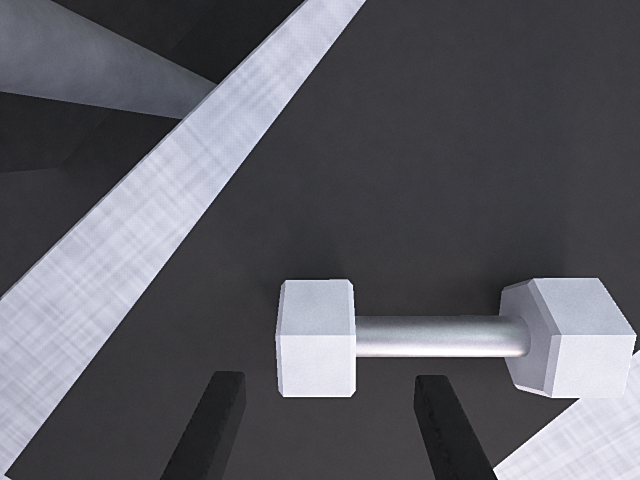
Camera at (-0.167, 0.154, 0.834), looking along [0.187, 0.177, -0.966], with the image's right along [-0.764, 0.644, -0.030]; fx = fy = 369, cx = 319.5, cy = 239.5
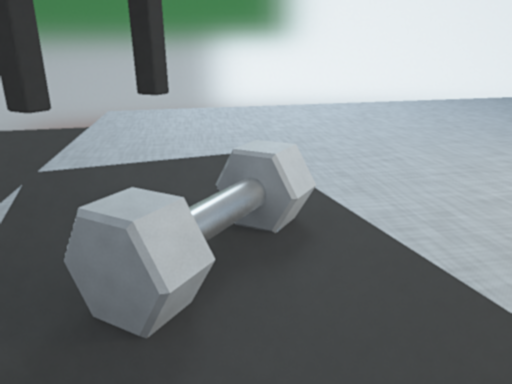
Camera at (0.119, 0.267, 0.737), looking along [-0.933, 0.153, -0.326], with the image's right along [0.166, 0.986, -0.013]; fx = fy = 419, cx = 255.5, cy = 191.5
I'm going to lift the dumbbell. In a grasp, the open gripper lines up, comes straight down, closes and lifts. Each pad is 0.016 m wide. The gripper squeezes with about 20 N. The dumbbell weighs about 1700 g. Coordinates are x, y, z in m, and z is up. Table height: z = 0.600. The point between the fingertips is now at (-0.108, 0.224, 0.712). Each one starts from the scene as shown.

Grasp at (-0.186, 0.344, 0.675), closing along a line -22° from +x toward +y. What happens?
The fingers miss it, and close on air.

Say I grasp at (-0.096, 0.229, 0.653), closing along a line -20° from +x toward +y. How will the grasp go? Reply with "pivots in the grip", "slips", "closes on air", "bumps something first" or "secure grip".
slips

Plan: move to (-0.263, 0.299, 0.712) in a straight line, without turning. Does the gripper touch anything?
No.
